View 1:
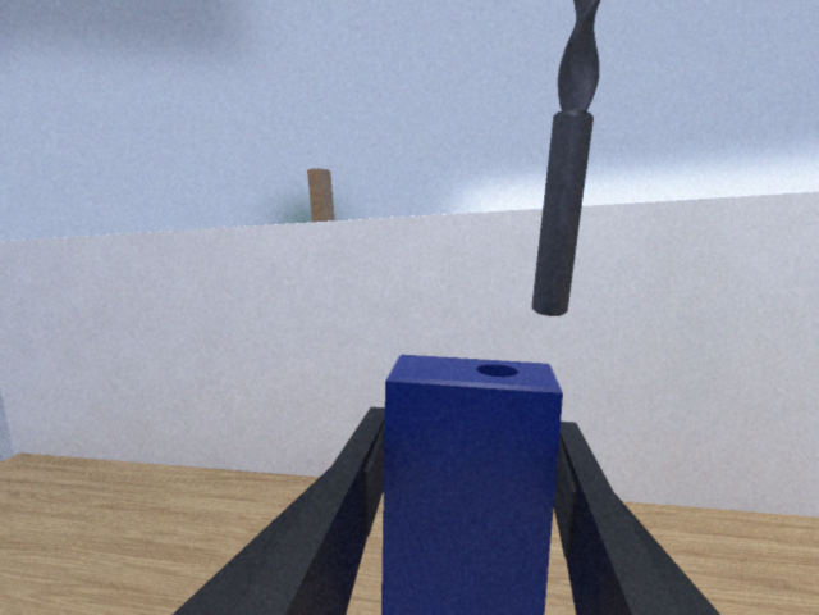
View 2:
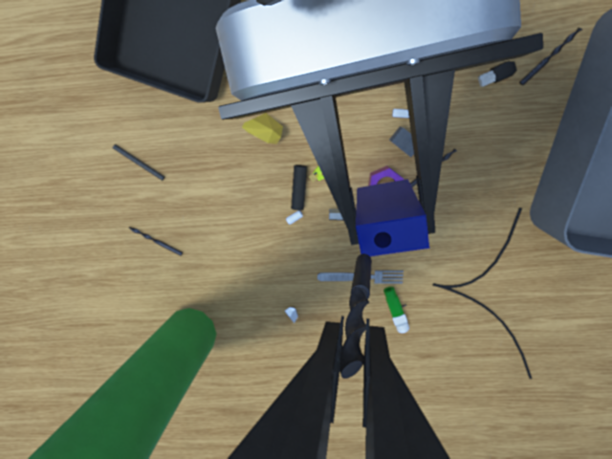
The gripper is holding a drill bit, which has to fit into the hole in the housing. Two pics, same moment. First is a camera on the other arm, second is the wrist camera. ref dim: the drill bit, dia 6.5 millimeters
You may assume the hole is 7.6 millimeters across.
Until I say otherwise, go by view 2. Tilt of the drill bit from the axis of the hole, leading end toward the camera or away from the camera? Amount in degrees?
Away, 5 degrees

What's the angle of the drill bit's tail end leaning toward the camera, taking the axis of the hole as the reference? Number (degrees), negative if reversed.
5

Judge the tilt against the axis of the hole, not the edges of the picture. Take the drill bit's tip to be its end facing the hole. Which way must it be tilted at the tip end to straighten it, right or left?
left

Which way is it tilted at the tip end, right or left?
right

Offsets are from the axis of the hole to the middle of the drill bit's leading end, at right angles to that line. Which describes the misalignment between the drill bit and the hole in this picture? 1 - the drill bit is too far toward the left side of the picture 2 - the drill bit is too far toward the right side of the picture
1

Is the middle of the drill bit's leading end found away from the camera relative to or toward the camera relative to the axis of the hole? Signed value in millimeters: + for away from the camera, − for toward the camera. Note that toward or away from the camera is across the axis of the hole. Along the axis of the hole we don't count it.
4

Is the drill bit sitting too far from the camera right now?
Yes

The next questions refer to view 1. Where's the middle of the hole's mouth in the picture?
(497, 370)

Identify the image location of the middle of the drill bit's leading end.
(549, 312)

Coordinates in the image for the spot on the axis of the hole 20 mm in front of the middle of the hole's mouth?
(503, 260)

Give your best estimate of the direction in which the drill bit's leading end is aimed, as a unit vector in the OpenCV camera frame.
[-0.04, 0.96, 0.28]

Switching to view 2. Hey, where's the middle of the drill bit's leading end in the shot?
(364, 260)

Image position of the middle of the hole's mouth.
(382, 240)

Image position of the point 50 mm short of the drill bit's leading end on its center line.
(357, 316)

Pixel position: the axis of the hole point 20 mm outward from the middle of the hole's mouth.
(385, 258)

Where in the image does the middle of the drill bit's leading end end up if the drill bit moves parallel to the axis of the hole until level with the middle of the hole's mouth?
(363, 250)

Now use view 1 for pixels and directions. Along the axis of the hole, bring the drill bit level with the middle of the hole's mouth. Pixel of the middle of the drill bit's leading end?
(544, 367)

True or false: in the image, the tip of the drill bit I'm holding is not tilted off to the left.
False

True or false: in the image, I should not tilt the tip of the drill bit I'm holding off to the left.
True

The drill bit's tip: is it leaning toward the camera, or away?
away

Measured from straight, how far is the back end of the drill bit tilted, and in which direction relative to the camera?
5°, toward the camera

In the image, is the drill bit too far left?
No

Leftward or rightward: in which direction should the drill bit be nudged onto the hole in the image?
Leftward
